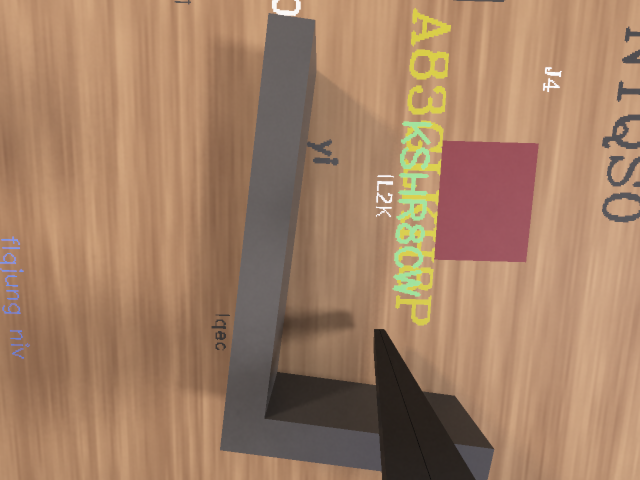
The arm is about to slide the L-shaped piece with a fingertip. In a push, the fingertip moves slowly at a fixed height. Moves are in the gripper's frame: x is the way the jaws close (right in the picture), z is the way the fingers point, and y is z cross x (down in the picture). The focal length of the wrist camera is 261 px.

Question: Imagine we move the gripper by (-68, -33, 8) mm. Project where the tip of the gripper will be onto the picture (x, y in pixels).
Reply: (220, 263)

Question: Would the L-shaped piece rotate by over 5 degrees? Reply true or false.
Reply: false

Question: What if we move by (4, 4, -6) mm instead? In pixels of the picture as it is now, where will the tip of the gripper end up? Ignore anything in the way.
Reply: (389, 351)
